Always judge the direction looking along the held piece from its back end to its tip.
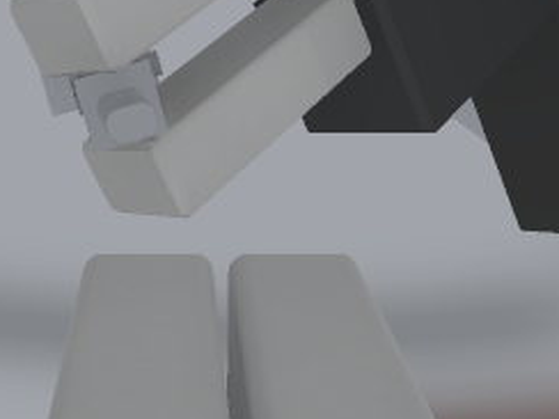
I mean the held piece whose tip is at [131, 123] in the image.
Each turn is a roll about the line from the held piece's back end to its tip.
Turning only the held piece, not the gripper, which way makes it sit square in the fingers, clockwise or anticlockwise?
clockwise
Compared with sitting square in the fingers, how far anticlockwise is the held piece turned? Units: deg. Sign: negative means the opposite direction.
+10
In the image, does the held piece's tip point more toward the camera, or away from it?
toward
